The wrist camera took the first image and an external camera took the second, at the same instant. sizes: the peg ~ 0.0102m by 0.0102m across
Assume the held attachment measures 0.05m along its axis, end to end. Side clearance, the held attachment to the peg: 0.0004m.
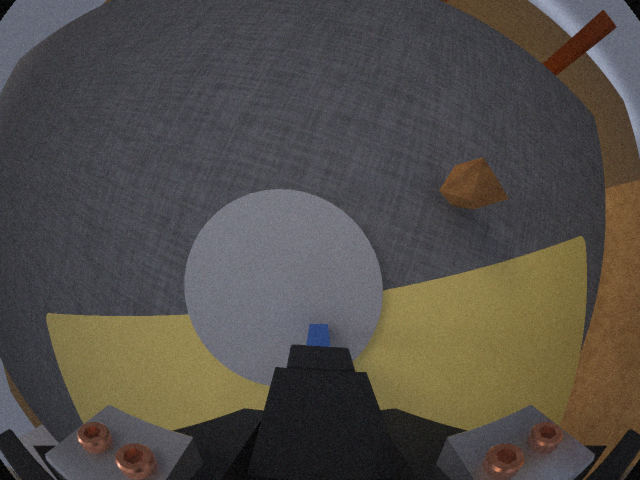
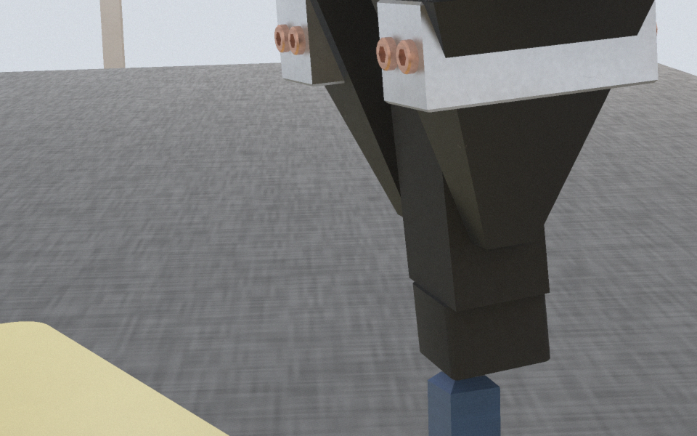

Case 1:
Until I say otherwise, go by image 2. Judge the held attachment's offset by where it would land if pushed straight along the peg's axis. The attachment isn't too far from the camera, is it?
Yes, it is.
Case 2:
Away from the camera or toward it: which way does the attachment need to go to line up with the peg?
toward
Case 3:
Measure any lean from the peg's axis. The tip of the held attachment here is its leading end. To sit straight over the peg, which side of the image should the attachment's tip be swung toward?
Left
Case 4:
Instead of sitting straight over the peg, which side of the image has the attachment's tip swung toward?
Right
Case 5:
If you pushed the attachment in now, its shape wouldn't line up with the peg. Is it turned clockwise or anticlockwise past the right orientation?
It's turned clockwise past it.
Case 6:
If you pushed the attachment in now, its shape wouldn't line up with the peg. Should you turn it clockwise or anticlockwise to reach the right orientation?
Turn it anticlockwise.
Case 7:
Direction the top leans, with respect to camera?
Toward the camera.
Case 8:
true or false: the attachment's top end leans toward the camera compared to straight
true
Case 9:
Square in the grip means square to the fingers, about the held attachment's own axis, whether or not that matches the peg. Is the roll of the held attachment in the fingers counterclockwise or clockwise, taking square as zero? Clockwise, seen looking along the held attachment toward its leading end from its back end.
Clockwise
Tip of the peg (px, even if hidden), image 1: [317, 376]
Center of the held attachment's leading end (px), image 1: [317, 369]
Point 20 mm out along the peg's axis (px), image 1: [317, 408]
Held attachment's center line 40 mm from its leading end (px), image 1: [321, 465]
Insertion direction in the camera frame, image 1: [0.00, 0.05, 1.00]
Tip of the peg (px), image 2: [463, 373]
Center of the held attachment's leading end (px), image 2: [483, 356]
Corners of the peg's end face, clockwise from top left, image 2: [440, 371], [470, 367], [485, 375], [455, 380]
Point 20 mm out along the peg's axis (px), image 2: [461, 269]
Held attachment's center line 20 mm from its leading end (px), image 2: [474, 253]
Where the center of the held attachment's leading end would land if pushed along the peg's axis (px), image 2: [484, 370]
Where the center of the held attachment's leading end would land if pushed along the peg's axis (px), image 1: [317, 366]
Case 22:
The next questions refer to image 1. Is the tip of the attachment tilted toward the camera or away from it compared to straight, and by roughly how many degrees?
Toward the camera, 6°
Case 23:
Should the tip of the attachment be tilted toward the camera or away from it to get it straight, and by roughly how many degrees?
Away from the camera, 6°
